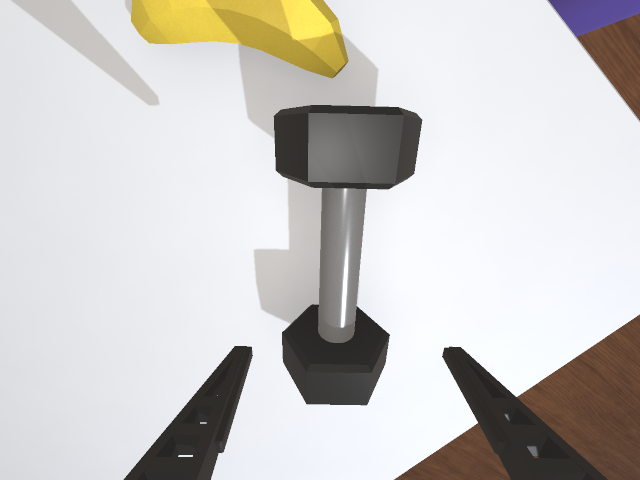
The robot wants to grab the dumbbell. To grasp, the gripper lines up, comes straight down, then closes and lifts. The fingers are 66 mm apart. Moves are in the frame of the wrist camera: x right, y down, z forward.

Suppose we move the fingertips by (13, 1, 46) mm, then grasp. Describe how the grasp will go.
The fingers miss it, and close on air.

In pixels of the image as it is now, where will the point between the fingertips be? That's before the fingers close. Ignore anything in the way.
(364, 316)

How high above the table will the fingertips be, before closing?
60 mm

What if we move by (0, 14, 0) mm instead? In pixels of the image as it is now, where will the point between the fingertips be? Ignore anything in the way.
(347, 392)

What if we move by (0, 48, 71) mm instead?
(335, 380)
